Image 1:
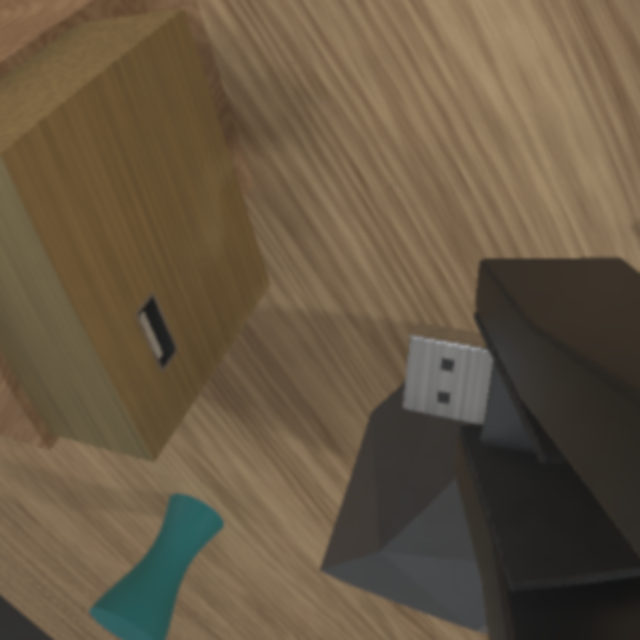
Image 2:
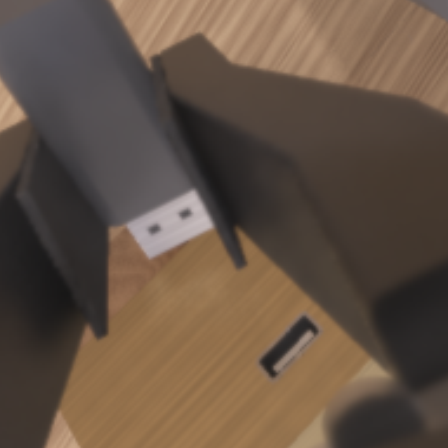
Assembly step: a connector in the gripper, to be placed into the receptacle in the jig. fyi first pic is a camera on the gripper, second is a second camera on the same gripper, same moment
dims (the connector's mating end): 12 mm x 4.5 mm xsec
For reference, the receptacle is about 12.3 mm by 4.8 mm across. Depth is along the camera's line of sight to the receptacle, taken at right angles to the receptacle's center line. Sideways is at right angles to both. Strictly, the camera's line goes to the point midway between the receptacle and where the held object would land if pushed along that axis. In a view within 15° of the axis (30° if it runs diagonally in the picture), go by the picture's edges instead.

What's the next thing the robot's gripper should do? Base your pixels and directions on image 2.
Swing the connector's back end 7° to the left, pivoting on its leading end. Twist it 17° anticlockwise, as seen from its back end. Then slide it straight in.
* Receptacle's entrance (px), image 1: (157, 332)
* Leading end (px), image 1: (410, 365)
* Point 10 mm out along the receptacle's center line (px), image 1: (207, 340)
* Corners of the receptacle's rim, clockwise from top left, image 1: (152, 295), (176, 349), (162, 369), (137, 314)
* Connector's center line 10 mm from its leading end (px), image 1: (479, 379)
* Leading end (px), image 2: (180, 232)
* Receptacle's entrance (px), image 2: (288, 346)
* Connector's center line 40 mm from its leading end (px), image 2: (68, 57)
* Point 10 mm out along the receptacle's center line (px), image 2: (267, 323)
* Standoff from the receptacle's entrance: 43.7 mm
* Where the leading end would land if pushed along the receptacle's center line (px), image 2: (289, 346)
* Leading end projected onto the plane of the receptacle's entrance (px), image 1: (157, 332)

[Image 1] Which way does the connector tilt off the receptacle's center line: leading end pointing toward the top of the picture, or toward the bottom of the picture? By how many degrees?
Up, 5°

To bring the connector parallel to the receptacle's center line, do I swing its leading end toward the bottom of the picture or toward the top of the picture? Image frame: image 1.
Down
